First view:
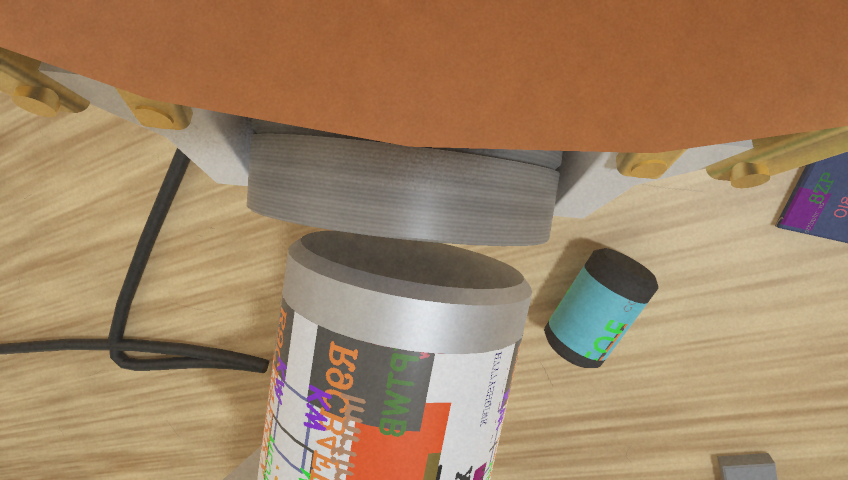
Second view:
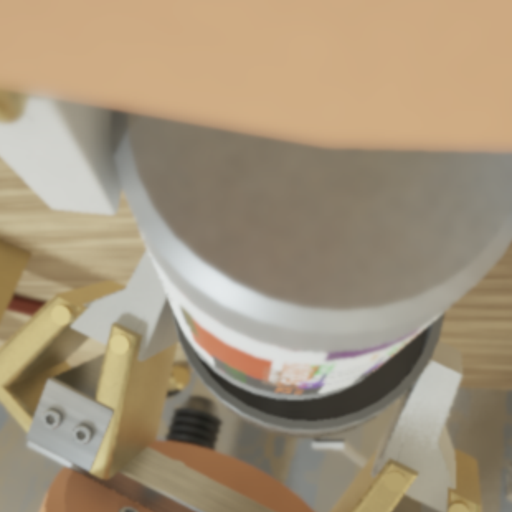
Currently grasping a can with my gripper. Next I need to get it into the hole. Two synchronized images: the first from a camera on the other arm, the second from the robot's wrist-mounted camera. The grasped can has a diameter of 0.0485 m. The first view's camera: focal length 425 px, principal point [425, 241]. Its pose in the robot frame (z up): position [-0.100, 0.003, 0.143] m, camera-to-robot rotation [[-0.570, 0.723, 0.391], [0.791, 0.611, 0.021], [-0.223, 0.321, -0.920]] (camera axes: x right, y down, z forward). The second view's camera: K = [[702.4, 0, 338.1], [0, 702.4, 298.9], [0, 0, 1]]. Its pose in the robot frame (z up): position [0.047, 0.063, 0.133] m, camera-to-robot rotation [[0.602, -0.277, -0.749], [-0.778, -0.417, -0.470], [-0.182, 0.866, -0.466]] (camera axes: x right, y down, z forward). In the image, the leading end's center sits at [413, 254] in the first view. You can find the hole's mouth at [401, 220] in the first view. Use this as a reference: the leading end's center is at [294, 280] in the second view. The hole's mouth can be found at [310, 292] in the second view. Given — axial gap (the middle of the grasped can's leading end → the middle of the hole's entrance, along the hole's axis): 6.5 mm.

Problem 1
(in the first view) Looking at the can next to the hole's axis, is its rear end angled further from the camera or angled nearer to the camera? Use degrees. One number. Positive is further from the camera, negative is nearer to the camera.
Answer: 1

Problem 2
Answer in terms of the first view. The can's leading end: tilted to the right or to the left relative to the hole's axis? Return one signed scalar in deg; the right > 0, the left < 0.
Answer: 4

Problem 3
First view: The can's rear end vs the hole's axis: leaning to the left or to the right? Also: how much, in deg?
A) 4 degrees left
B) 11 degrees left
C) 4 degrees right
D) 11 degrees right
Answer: A
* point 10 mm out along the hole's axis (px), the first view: [396, 268]
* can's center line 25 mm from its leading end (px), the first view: [393, 368]
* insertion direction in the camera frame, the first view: [0.12, -0.98, -0.13]
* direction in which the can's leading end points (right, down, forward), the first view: [0.18, -0.97, -0.15]
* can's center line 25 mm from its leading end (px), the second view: [304, 239]
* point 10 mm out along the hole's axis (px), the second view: [311, 279]
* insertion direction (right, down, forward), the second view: [-0.06, 0.25, 0.97]
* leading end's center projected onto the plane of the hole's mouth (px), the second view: [294, 289]
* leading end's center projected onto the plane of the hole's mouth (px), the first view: [417, 222]

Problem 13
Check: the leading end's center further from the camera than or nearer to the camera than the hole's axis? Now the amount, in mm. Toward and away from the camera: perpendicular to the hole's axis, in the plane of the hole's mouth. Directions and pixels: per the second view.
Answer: 0.6 mm further
